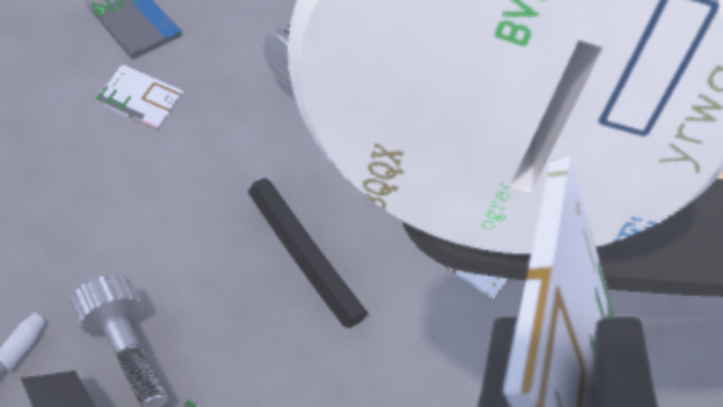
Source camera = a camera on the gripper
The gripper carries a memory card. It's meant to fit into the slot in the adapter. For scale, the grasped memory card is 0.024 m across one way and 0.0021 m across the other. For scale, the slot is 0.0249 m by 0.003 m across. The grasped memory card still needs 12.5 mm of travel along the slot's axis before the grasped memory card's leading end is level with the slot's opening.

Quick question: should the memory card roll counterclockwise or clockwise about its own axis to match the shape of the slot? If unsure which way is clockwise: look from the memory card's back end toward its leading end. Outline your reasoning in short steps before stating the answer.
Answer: Across its leading end, its midline runs from x=575, y=242 to x=593, y=240
Matched to the slot, that would run from x=575, y=238 to x=593, y=244
So it's rolled about 34° counterclockwise
Answer: clockwise

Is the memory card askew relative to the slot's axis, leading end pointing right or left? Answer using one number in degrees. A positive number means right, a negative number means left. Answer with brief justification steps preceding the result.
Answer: Leading end at x=584, y=241
20 mm back along its center line: x=568, y=373
If it were straight, that would be at x=583, y=391
The difference has a component of 16.1 px left
At about 10.71 px/mm, that's 16.1 / 10.71 = 1.5 mm
Its back end leans asin(1.5 / 20) = 4° that way, so its leading end points right
Answer: 4

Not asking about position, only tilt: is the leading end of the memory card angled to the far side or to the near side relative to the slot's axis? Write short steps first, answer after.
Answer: Leading end at x=584, y=241
20 mm back along its center line: x=568, y=373
If it were straight, that would be at x=583, y=391
The difference has a component of 15.4 px to the near side
At about 5.08 px/mm, that's 15.4 / 5.08 = 3.0 mm
Its back end leans asin(3.0 / 20) = 9° that way, so its leading end points to the far side
Answer: far side

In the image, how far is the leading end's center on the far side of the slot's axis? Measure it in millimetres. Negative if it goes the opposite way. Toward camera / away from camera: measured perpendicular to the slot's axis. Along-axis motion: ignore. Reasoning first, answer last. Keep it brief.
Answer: Leading end at x=584, y=241, slot at x=553, y=122
Gap along the axis ≈ 12.5 mm
Pushed straight in, it lands at x=584, y=166
Its miss has a component of 43.4 px to the far side
Scale that way ≈ 5.98 px/mm
Offset = 43.4 / 5.98 = 7.3 mm
Answer: 7.3

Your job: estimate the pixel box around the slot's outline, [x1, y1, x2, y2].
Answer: [509, 39, 603, 192]

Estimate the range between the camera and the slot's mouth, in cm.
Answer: 9.5 cm
